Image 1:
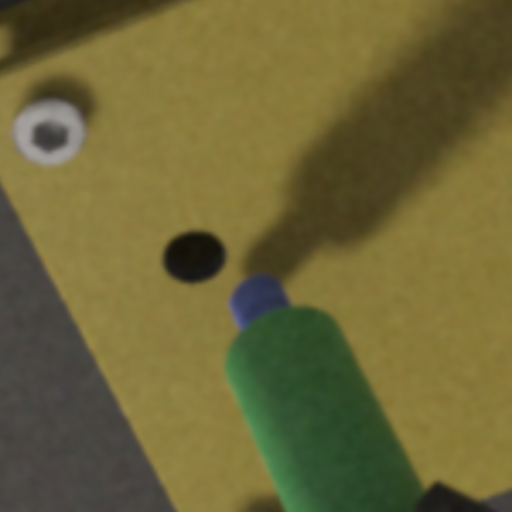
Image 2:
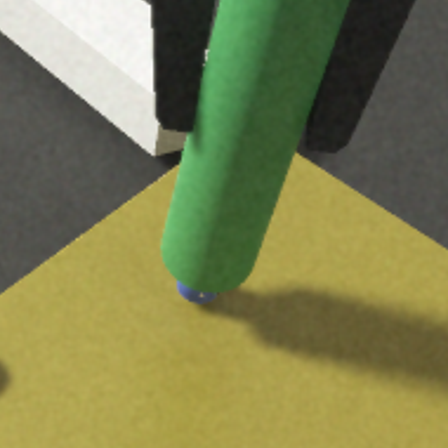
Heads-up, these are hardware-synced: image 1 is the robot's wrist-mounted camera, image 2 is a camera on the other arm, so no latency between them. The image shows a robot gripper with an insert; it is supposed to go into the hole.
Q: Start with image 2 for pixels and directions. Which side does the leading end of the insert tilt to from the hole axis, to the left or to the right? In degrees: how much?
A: left, 3 degrees
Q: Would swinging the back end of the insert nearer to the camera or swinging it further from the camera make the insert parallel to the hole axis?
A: further
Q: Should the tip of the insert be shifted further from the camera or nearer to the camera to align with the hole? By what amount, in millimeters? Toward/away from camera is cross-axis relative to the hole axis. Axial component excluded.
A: further, 5.5 mm
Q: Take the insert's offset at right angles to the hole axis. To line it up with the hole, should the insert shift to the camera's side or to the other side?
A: the other side
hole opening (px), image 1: [194, 257]
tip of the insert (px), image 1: [255, 296]
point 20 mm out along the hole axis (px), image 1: [221, 415]
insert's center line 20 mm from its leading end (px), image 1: [339, 468]
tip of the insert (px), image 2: [197, 285]
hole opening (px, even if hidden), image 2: [198, 257]
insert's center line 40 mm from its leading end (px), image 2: [269, 48]
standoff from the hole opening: 1.6 mm
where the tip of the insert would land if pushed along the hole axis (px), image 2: [195, 295]
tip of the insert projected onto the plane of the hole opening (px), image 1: [253, 284]
